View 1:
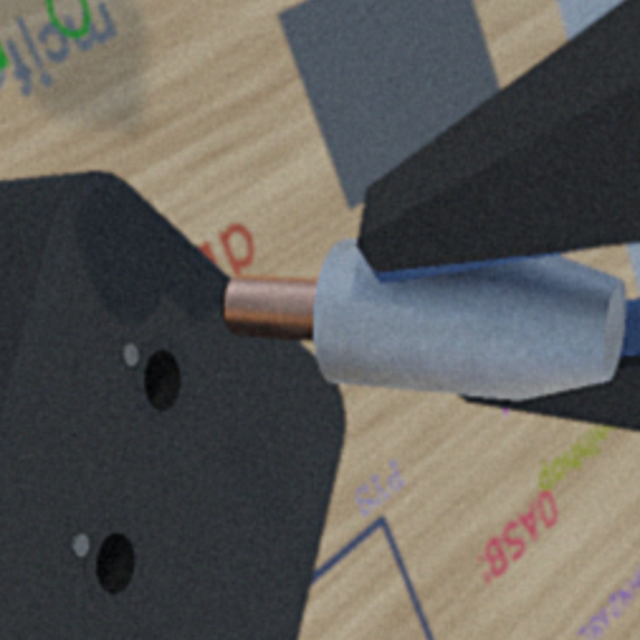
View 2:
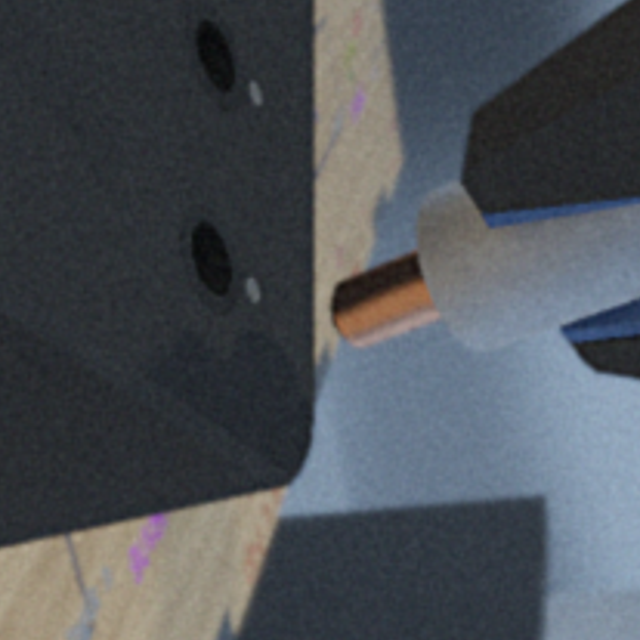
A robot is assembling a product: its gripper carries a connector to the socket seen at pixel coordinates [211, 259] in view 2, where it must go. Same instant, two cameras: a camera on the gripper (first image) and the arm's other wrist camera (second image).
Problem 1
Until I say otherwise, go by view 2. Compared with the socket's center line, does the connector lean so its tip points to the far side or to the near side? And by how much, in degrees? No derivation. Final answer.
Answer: 7° to the far side

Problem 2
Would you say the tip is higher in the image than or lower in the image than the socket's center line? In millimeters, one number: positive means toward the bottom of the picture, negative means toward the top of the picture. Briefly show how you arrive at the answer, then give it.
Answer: Tip at x=344, y=317, socket at x=211, y=259
Gap along the axis ≈ 9.5 mm
Pushed straight in, it lands at x=240, y=345
Its miss has a component of 90.9 px toward the bottom of the picture
Scale that way ≈ 12.82 px/mm
Offset = 90.9 / 12.82 = 7.1 mm
=> 7.1

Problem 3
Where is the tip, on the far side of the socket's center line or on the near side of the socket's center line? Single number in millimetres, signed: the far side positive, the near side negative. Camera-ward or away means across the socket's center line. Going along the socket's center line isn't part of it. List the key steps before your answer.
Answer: View 2: tip at x=344, y=317, socket at x=211, y=259
View 1: tip at x=230, y=304, socket at x=162, y=380
Let g be the gap along the axis, d the offset away from view 2's camera, and s the offset downward in view 2
s ≈ 7.1 mm
In view 2 it looks 8.7 mm out along the axis: 0.88 g + 0.47 d - 0.01 s = 8.7
In view 1 it looks 6.3 mm out along the axis: 0.79 g - 0.6 d - 0.11 s = 6.3
Solving: g = 9.6 mm, d = 0.8 mm
=> 0.8

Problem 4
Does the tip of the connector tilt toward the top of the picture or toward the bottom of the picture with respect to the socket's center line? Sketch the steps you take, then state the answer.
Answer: Tip at x=344, y=317
20 mm back along its center line: x=570, y=229
If it were straight, that would be at x=588, y=251
The difference has a component of 27.1 px toward the top of the picture
At about 14.33 px/mm, that's 27.1 / 14.33 = 1.9 mm
Its rear end leans asin(1.9 / 20) = 5° that way, so its tip points toward the bottom of the picture
=> down
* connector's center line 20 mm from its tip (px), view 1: x=438, y=318
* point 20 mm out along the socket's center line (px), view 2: x=439, y=189
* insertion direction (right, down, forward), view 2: [-0.87, 0.13, 0.47]
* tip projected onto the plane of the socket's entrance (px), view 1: x=148, y=307

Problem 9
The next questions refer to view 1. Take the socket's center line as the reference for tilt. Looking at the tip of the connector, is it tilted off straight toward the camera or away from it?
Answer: Toward

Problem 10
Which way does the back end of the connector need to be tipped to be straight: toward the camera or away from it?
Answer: The back end needs to be tipped toward the camera.
